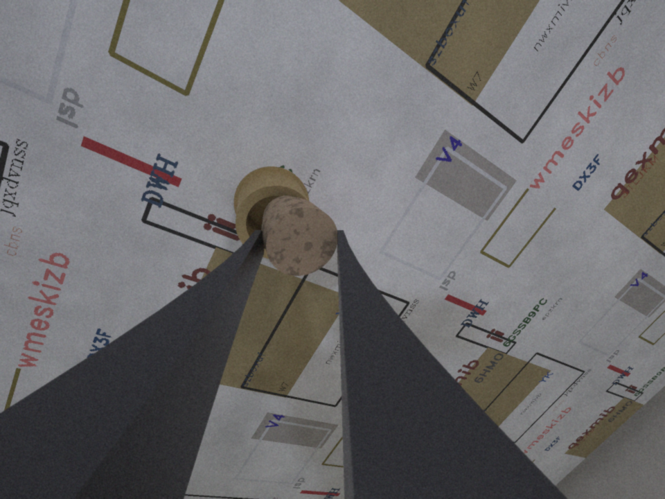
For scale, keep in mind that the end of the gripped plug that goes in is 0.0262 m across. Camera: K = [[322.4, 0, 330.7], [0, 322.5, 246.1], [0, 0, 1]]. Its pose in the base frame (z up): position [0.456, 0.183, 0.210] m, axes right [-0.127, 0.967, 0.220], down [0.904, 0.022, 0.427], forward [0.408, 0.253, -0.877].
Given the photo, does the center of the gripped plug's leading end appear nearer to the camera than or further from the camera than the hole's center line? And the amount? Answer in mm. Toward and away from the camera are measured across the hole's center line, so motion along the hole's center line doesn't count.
Nearer, 3.8 mm
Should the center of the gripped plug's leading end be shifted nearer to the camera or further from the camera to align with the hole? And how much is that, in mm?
Further, 3.8 mm
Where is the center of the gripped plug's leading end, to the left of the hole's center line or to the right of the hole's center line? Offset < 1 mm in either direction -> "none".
Right
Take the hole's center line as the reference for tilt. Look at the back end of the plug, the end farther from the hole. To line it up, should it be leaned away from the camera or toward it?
Toward it
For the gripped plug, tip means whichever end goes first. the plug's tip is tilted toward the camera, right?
yes
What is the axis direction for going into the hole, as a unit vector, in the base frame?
[0.00, 0.00, -1.00]
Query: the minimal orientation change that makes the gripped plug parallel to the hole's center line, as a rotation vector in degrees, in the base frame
[8, 0, 0]
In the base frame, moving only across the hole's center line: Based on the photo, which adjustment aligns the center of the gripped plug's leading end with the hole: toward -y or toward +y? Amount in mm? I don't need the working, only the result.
-y, 3.4 mm
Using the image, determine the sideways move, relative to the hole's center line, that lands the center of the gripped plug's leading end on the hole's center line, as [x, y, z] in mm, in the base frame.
[4.9, -3.4, 0.0]
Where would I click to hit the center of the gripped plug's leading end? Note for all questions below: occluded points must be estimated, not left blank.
[285, 217]
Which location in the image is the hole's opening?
[276, 224]
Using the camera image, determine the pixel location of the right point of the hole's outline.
[304, 218]
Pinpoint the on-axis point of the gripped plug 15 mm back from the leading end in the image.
[294, 229]
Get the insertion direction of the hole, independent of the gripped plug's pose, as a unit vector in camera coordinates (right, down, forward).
[-0.22, -0.43, 0.88]
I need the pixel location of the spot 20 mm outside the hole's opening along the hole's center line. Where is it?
[279, 242]
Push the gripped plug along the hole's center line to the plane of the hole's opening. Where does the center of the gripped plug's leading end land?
[284, 214]
